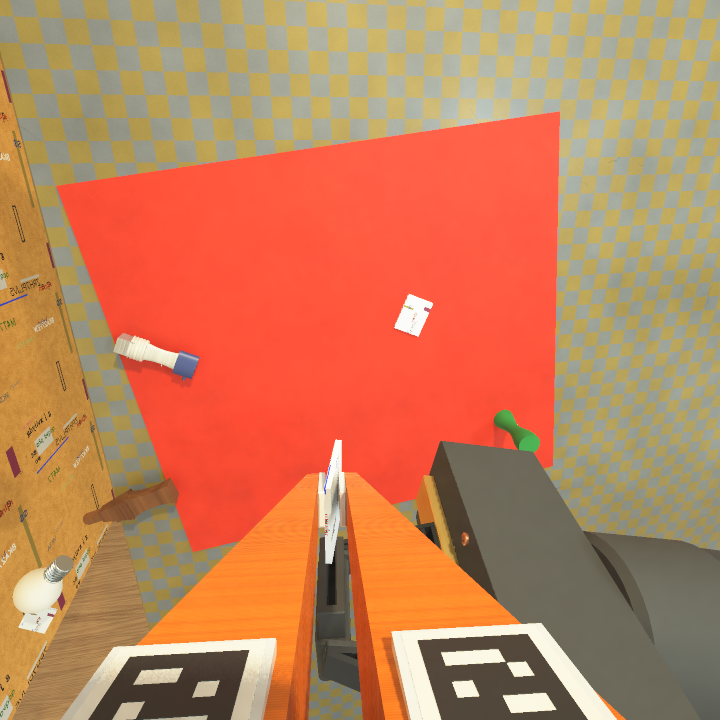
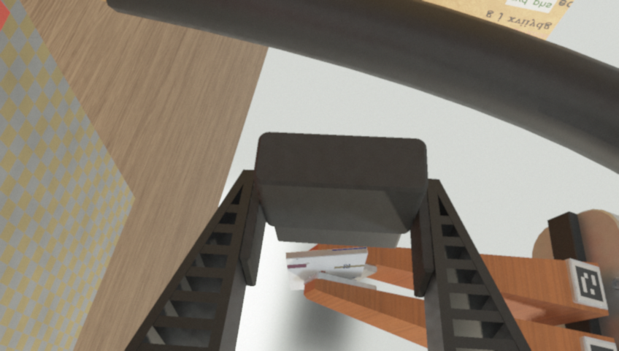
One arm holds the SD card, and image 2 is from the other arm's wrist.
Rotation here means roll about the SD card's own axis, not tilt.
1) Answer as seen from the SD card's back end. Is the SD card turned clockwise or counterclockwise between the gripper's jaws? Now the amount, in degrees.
9° clockwise

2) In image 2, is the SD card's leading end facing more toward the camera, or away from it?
toward

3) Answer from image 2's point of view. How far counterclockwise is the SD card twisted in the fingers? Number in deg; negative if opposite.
9
